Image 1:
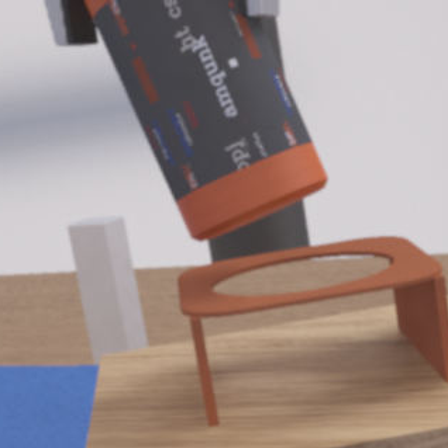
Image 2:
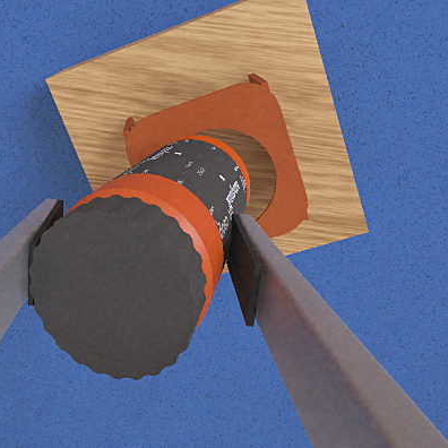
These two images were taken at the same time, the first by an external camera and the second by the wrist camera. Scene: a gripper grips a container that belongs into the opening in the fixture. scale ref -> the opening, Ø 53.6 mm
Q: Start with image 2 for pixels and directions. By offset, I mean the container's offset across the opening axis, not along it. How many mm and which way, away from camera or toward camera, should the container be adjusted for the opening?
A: 8.9 mm away from the camera.
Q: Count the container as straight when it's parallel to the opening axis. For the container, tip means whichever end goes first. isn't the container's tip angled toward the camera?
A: no
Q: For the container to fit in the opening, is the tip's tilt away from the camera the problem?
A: Yes
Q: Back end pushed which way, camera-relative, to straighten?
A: Away from the camera.
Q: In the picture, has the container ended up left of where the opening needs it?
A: Yes
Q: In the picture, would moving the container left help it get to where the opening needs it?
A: No
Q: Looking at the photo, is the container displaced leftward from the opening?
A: Yes
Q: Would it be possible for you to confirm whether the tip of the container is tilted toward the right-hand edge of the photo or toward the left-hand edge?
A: It is tilted toward the right-hand edge.
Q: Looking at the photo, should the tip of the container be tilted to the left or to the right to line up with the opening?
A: To the left.
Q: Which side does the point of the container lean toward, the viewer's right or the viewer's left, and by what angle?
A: The viewer's right, 14.7°
